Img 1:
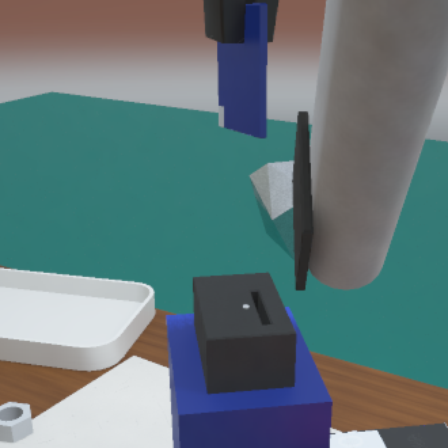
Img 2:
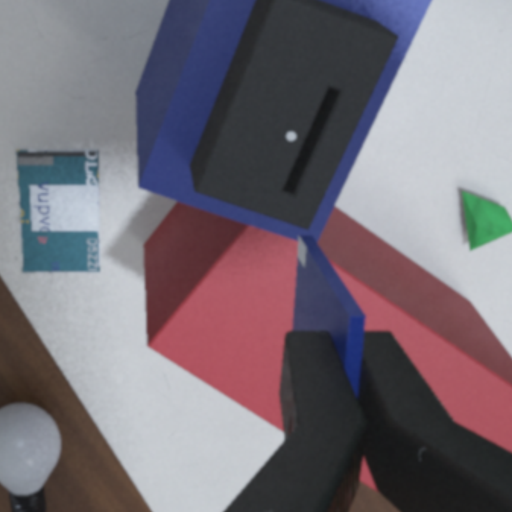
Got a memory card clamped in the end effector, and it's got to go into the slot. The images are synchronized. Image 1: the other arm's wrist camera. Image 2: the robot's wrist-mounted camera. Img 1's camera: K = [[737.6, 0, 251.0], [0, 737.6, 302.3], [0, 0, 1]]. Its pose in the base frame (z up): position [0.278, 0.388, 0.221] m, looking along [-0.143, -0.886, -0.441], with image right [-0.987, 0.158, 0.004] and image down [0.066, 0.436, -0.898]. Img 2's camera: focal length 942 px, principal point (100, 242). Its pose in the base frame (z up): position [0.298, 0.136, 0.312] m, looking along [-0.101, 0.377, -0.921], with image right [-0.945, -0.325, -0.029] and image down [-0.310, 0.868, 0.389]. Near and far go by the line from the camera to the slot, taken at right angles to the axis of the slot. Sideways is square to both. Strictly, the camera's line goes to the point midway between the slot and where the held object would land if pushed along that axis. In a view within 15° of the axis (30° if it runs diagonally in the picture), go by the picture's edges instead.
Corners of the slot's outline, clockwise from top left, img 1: (250, 290), (258, 289), (271, 323), (262, 324)
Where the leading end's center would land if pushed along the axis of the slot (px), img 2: (254, 183)
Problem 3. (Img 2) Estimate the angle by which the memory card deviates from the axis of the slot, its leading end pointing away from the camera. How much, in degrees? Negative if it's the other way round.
+3
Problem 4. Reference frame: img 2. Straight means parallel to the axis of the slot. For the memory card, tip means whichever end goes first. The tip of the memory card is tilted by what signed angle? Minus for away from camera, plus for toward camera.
-3°
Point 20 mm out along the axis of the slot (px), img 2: (329, 172)
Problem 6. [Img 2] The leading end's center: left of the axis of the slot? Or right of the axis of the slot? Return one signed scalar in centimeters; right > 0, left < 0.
-1.46
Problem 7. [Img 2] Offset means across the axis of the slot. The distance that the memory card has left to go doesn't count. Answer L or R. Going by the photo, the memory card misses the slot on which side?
L
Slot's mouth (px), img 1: (260, 306)
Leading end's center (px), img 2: (300, 305)
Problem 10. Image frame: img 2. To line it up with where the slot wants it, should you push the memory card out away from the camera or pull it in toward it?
Pull in
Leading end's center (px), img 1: (241, 132)
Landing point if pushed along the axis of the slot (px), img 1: (242, 326)
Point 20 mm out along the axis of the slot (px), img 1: (260, 248)
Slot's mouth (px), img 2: (311, 142)
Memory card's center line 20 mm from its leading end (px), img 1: (241, 53)
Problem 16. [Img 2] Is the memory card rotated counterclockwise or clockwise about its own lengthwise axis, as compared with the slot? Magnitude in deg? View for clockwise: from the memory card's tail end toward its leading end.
Counterclockwise, 19°
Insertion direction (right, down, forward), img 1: [0.00, 0.90, 0.44]
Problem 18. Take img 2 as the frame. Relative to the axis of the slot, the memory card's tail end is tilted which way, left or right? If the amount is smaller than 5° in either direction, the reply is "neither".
neither
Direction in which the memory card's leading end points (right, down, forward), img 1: [0.00, 0.93, 0.37]
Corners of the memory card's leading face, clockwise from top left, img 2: (298, 235), (311, 235), (301, 372), (288, 372)
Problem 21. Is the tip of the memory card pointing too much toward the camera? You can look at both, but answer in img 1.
Yes
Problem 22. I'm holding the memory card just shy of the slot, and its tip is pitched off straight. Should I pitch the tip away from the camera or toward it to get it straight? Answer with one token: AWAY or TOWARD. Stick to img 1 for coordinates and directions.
AWAY
